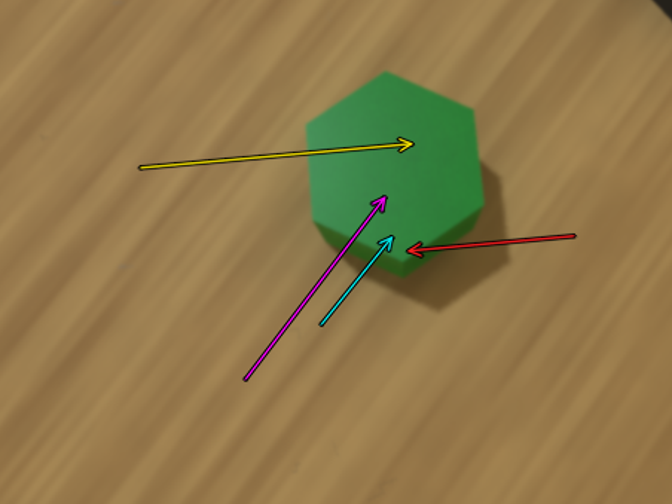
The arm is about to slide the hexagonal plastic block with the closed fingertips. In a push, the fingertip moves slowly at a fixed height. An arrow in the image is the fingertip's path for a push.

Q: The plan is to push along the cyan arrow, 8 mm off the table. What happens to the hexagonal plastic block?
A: It slides, and turns counterclockwise by about 15° (seen from above).
